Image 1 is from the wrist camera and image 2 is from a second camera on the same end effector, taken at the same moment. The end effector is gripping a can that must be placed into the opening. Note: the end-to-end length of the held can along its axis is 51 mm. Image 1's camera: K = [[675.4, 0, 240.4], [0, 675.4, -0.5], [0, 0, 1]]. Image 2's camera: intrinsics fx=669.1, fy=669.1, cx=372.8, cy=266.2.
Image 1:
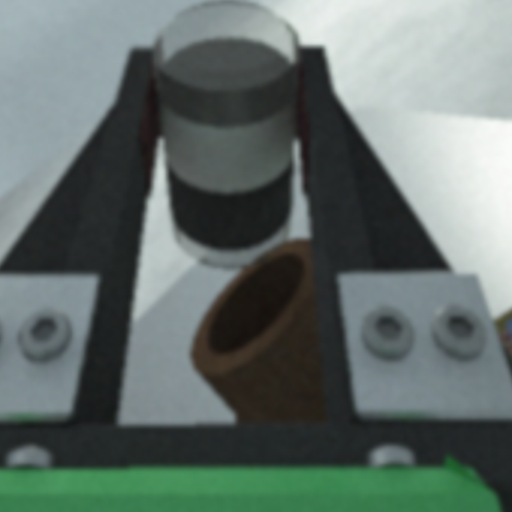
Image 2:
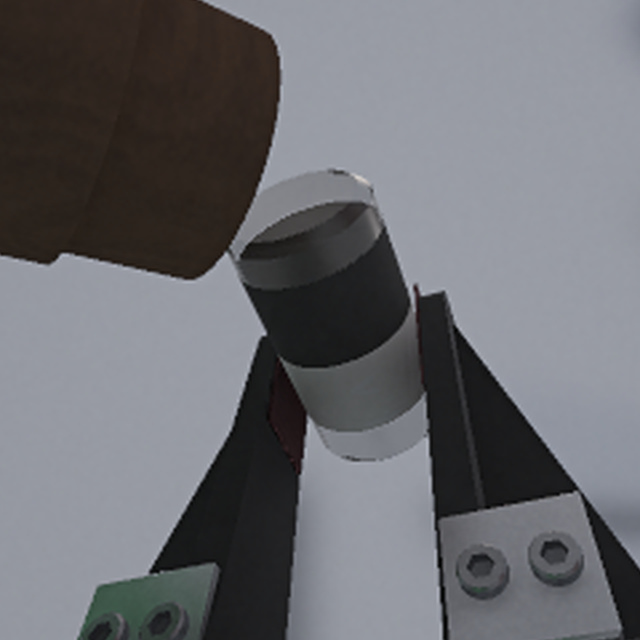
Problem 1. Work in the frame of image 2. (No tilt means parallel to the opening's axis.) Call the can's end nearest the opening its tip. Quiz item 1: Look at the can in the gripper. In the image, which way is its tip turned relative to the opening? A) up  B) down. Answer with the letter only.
A
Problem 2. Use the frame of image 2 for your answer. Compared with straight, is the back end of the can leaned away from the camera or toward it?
Away from the camera
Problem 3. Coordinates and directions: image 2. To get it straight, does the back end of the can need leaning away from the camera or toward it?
Toward the camera
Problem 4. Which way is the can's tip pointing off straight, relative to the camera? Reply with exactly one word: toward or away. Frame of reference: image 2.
toward
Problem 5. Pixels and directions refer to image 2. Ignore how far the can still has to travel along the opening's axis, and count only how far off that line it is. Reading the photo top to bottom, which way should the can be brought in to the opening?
Toward the top
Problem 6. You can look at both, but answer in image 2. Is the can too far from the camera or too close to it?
Too far from the camera, by 6.2 mm.
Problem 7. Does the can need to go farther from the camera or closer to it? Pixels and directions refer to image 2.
Closer to the camera, by 6.2 mm.
